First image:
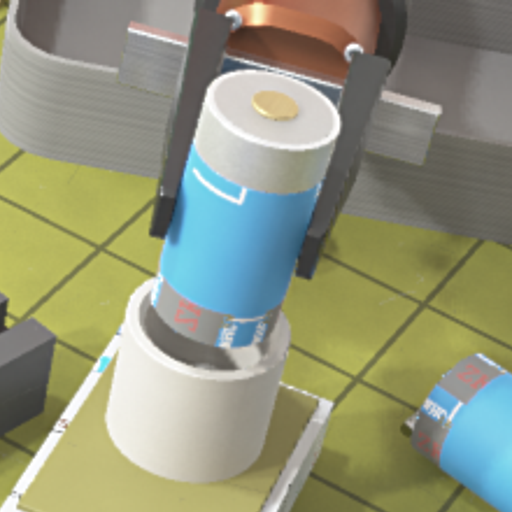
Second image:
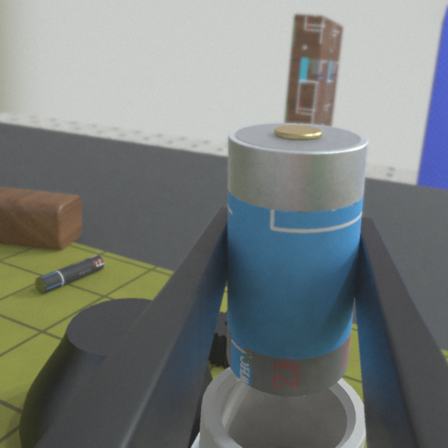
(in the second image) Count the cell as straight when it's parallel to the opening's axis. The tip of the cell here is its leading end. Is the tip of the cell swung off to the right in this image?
Yes.
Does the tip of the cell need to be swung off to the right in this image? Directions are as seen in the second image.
No.
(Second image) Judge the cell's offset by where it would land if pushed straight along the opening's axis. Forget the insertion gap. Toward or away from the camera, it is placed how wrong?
Too far away from the camera
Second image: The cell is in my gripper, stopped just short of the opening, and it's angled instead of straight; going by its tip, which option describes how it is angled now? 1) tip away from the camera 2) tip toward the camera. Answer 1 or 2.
1
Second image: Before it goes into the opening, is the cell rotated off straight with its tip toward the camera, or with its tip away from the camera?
It's rotated with its tip away from the camera.
